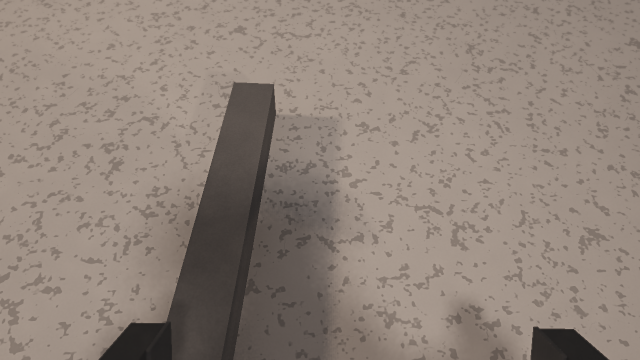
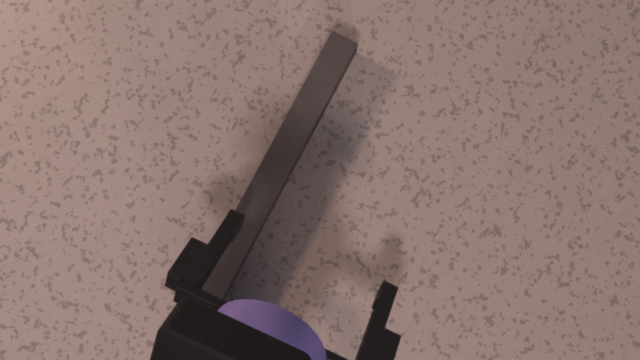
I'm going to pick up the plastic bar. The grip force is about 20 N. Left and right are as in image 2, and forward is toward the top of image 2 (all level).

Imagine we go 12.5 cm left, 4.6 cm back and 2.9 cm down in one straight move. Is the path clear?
Yes
